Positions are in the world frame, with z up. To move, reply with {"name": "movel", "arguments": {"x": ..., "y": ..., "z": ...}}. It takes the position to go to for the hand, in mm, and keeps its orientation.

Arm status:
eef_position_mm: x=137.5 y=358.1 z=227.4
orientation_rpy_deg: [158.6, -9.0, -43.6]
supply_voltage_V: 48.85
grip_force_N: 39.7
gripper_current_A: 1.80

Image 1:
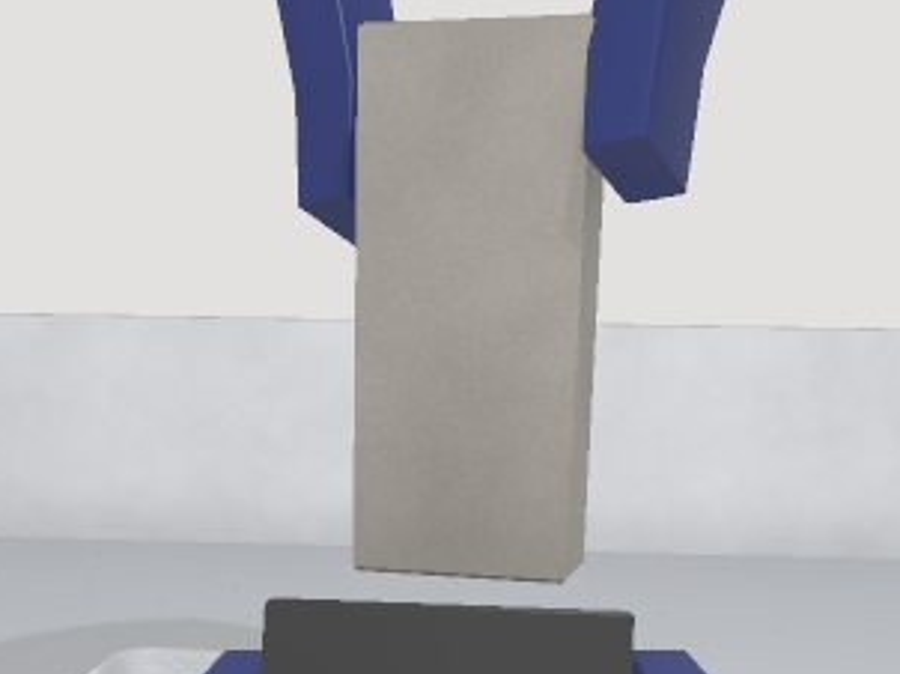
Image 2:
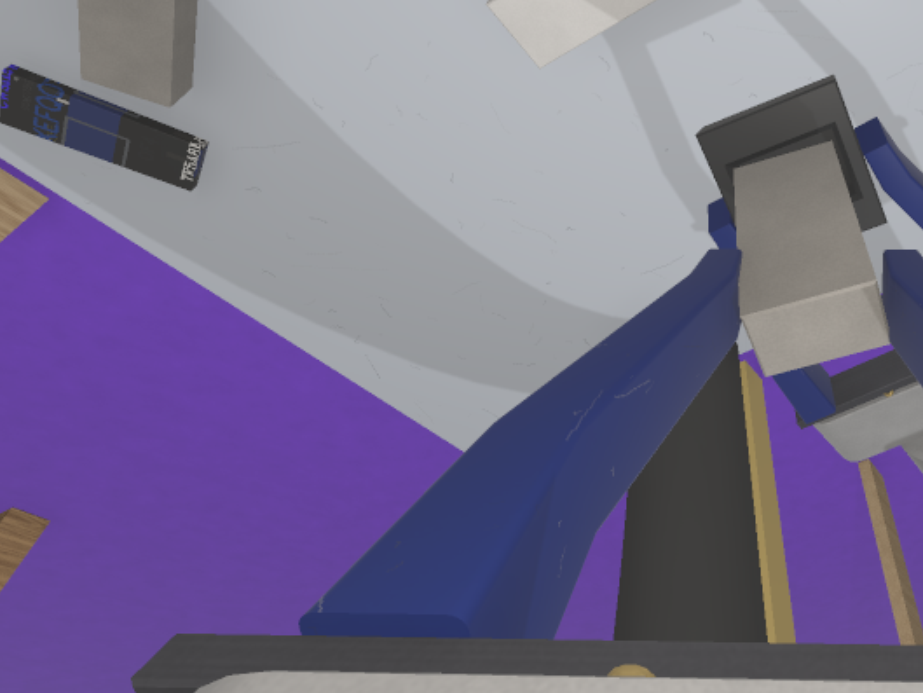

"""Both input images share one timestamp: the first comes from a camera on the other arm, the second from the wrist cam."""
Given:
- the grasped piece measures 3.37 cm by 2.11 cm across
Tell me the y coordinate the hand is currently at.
358.1 mm
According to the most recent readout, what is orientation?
[158.6, -9.0, -43.6]
